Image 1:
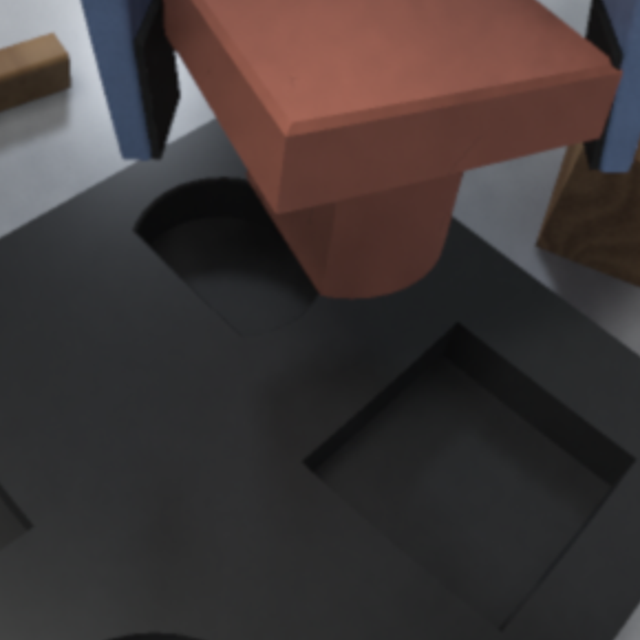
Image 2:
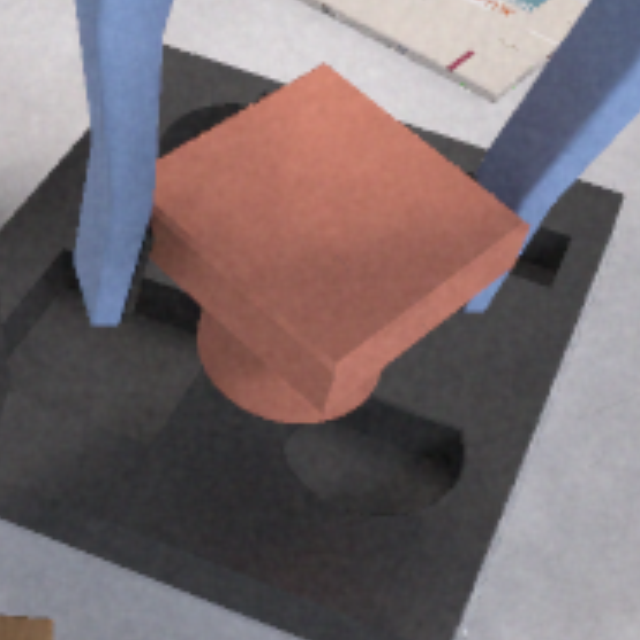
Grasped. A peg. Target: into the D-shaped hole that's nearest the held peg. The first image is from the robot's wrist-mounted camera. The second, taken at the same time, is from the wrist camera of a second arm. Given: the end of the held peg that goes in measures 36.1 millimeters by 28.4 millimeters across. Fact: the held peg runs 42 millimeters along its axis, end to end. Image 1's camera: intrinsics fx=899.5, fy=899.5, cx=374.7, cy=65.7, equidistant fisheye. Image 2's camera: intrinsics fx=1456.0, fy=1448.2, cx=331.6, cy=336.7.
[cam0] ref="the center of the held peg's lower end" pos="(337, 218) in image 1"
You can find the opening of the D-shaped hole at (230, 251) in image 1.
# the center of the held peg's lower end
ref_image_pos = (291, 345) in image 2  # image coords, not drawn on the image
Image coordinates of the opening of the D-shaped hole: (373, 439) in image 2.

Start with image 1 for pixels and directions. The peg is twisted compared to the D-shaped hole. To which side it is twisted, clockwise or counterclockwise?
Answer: Clockwise
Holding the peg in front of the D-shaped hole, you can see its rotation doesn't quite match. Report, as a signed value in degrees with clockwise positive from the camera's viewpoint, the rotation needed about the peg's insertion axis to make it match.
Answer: -21 degrees
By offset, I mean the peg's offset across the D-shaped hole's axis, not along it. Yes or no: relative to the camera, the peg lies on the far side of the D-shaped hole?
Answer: No
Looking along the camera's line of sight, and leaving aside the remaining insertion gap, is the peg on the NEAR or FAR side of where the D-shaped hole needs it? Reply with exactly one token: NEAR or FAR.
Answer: NEAR
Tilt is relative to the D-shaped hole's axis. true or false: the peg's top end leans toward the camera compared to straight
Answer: false
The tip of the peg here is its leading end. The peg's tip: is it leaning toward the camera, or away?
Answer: toward
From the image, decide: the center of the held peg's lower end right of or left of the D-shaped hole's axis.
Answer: right
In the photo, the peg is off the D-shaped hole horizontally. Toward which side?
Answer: The right side
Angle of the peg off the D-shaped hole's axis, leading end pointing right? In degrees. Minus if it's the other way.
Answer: 2
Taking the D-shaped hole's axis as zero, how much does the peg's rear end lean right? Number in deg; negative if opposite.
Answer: -2
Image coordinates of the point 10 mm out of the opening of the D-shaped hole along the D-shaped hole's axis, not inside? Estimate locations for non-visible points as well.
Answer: (233, 217)
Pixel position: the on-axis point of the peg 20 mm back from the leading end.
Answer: (354, 121)
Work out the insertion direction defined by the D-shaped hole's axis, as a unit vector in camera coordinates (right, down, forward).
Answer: [-0.19, 0.76, 0.62]
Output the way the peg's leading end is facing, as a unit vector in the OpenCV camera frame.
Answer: [-0.16, 0.84, 0.52]
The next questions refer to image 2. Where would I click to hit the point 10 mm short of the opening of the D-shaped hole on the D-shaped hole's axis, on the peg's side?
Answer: (380, 407)
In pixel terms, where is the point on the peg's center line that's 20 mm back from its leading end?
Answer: (308, 280)
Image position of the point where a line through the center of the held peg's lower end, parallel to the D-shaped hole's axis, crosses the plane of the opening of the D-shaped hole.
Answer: (280, 424)
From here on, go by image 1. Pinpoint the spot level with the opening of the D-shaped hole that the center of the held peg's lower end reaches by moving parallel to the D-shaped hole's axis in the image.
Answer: (317, 300)
